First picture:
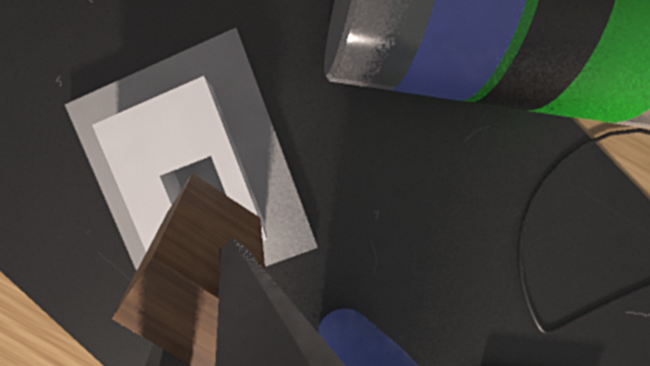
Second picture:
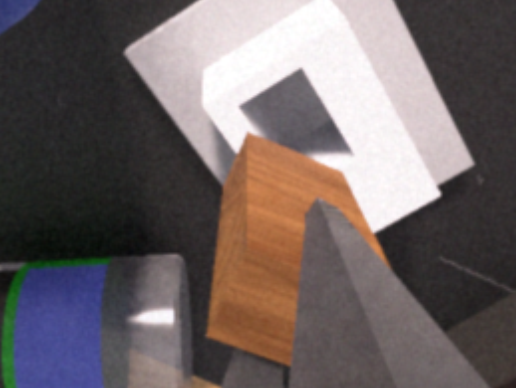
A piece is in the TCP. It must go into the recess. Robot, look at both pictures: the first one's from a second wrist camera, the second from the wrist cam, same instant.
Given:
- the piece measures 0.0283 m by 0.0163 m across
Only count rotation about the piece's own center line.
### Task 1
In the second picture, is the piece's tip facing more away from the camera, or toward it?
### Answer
away
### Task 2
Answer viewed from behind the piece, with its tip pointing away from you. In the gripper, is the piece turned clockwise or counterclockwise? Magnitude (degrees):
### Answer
counterclockwise, 5°
